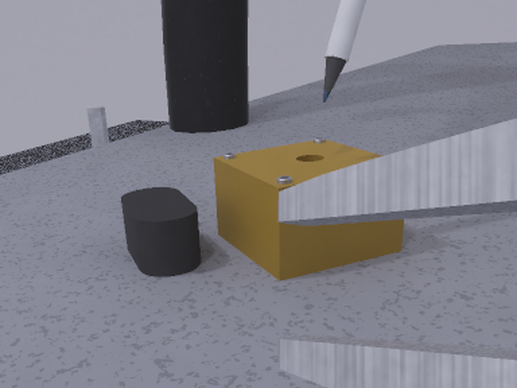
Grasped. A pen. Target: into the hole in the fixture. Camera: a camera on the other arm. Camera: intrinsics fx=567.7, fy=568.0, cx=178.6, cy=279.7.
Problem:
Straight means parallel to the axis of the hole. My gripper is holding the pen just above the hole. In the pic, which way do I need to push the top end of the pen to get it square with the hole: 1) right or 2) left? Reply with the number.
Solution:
2
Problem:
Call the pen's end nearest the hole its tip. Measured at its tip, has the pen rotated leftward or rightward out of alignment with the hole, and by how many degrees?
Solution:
Leftward, 15°
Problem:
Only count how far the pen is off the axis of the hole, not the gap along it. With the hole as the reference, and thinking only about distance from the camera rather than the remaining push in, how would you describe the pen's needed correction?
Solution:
Further from the camera
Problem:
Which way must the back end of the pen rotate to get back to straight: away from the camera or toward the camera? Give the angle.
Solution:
Toward the camera, 18°
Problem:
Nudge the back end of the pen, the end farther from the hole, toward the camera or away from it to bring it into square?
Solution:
Toward the camera
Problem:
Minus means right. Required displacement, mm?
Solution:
5 mm
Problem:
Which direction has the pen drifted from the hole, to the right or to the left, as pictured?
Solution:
It has drifted to the right.
